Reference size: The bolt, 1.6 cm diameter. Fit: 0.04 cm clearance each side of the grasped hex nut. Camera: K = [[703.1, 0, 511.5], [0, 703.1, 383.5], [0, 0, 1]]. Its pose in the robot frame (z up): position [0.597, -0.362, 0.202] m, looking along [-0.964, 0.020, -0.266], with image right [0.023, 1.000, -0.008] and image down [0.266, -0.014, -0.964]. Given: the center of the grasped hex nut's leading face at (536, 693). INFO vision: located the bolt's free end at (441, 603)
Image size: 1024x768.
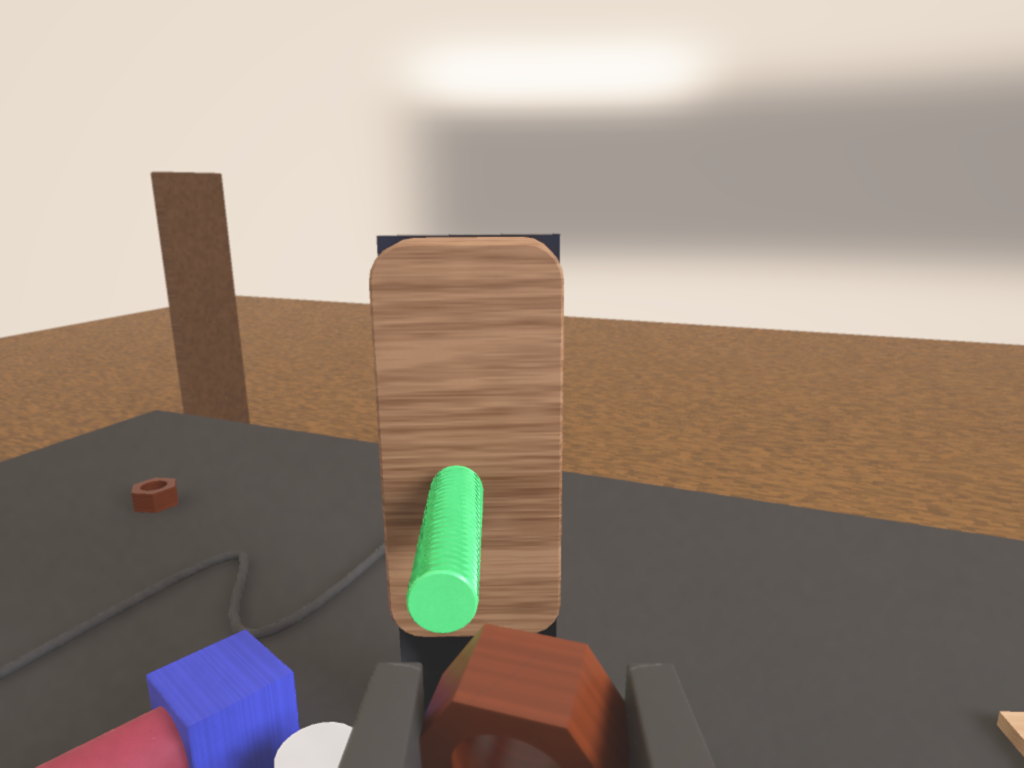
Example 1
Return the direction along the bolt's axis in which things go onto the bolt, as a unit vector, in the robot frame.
[-1.00, 0.00, 0.00]

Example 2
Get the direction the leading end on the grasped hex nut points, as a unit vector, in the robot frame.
[-0.93, 0.30, 0.21]
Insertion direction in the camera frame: [-0.02, -0.27, 0.96]

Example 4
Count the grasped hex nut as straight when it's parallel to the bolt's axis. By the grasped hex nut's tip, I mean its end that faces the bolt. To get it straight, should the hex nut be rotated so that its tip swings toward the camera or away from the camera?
Away from the camera

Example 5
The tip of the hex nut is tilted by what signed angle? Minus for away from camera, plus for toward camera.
+13.7°

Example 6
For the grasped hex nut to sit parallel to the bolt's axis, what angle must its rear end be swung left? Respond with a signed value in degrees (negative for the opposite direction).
-16.8
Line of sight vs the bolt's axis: 33.0°

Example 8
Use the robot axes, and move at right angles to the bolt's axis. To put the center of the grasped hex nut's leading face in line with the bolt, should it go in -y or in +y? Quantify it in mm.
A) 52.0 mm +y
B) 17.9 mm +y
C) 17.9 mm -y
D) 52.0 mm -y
C

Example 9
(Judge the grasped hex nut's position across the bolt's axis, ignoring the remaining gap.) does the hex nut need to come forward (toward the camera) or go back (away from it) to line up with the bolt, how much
back, 14.3 mm

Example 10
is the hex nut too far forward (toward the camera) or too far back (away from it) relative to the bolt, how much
too far forward, 14.3 mm

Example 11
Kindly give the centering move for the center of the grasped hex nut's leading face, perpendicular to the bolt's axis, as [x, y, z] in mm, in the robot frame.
[0.0, -17.9, -13.4]
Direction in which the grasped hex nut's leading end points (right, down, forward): [0.28, -0.46, 0.85]
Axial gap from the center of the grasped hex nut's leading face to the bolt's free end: 45.2 mm

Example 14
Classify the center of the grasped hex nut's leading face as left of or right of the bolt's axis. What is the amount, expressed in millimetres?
Right, 17.2 mm

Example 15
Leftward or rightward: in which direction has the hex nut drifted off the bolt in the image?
Rightward
